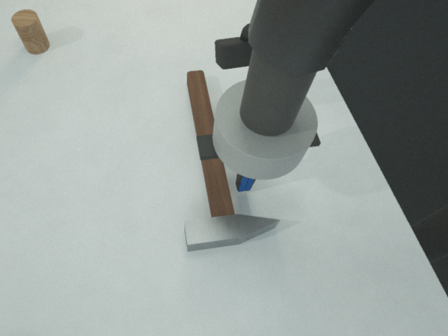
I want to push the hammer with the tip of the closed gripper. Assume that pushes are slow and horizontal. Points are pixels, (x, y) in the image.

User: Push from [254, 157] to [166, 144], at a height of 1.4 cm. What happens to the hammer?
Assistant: It slides, and turns counterclockwise by about 35° (seen from above).

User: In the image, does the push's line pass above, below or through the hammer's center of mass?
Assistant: Above it

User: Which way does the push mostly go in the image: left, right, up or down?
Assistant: left
